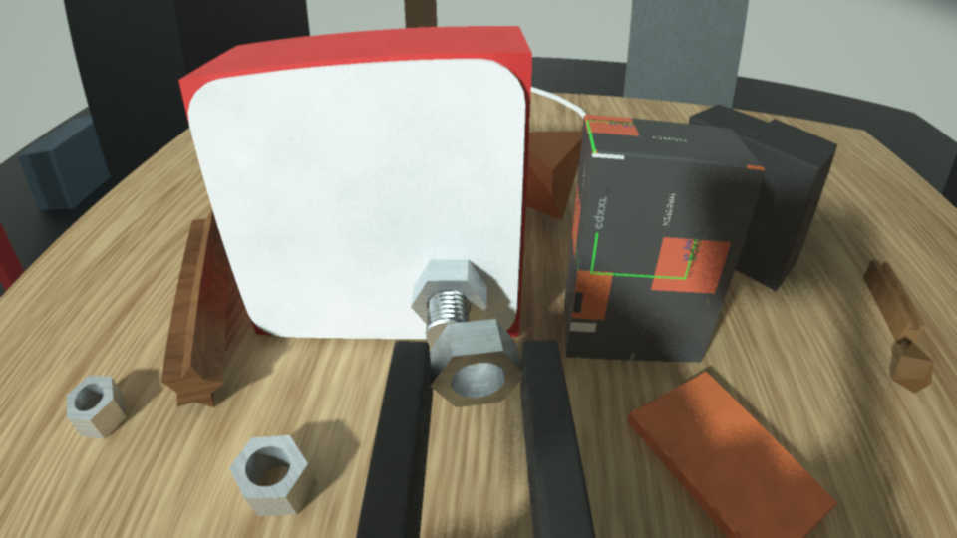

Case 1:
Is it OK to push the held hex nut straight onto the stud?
Not yet. Tilt the held hex nut's tail end 8° to the left, pivoting on its leading end. Move the held hex nut 6.6 mm to the left and 7.7 mm away from the viewer. Then slide it straight on.
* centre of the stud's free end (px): (446, 336)
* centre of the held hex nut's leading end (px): (472, 348)
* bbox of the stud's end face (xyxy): [425, 321, 467, 351]
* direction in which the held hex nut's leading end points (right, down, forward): [-0.14, -0.62, 0.77]
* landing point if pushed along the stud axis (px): (472, 316)
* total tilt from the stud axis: 8°
